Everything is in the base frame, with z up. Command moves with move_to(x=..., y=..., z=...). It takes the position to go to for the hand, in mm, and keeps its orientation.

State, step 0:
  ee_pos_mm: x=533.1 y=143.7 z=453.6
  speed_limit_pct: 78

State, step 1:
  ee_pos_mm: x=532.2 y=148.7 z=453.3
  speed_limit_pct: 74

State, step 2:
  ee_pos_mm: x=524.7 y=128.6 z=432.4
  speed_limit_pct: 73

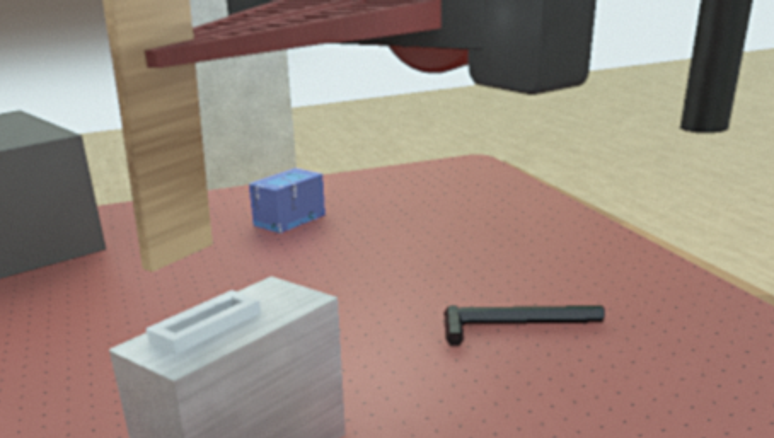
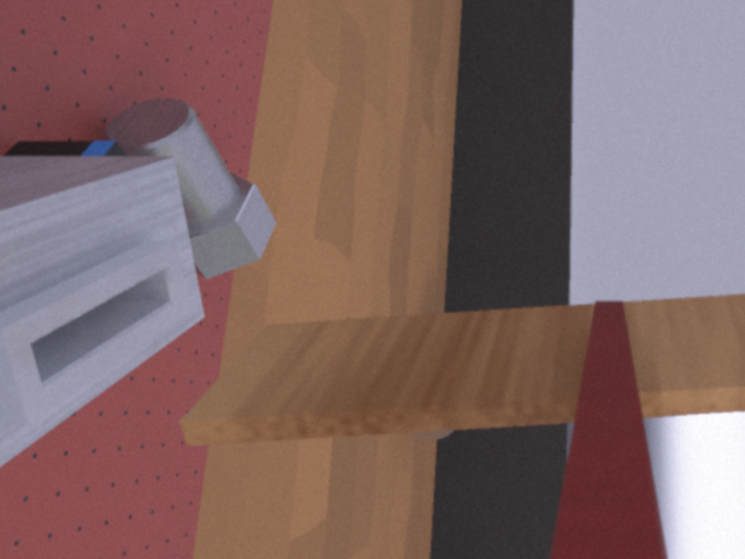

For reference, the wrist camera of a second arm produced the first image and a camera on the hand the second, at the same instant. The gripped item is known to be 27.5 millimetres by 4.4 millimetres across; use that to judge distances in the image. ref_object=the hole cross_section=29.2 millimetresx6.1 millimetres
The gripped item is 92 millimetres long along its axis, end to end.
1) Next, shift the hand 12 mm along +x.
move_to(x=536.7, y=128.6, z=432.4)
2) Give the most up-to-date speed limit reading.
73%
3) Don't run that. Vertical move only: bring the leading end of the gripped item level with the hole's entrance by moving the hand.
move_to(x=524.7, y=128.6, z=414.8)
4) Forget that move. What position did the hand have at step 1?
x=532.2 y=148.7 z=453.3
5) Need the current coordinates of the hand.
x=524.7 y=128.6 z=432.4
